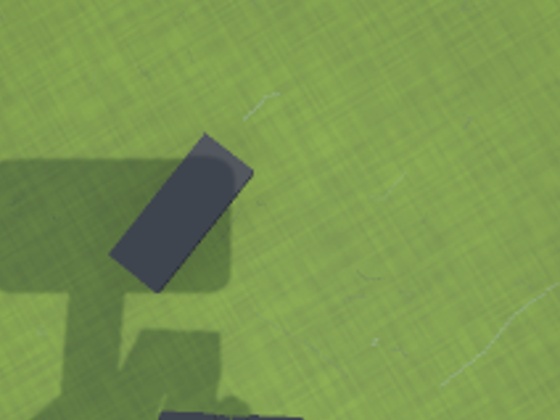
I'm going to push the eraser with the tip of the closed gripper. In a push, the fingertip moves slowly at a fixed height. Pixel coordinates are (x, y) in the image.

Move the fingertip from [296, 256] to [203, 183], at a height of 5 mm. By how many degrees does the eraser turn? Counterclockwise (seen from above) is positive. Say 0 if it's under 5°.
37

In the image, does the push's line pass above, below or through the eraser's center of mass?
Above it

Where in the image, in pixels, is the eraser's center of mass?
[182, 214]
